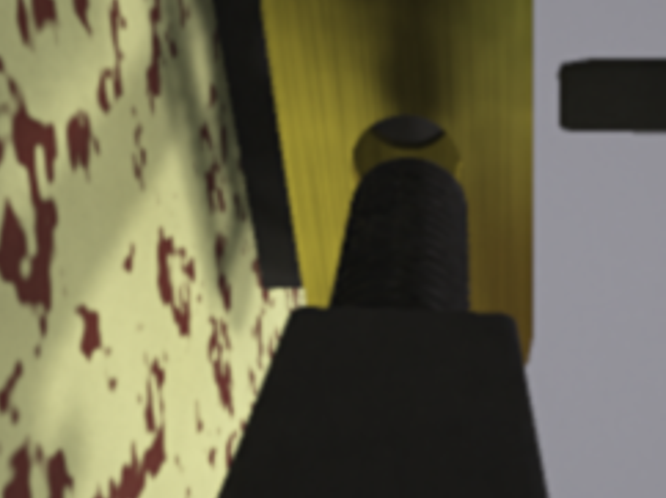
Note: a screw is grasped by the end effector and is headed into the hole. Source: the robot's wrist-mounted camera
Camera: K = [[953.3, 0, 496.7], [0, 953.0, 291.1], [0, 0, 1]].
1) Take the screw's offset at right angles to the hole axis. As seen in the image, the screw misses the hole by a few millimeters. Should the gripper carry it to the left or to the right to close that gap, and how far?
To the left, 1 mm
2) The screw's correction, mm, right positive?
-1 mm
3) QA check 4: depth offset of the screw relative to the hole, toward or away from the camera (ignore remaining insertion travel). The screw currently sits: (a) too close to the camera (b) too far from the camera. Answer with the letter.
a
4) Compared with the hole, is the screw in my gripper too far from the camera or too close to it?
It's too close to the camera.
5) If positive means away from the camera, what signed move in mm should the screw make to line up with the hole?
+4 mm
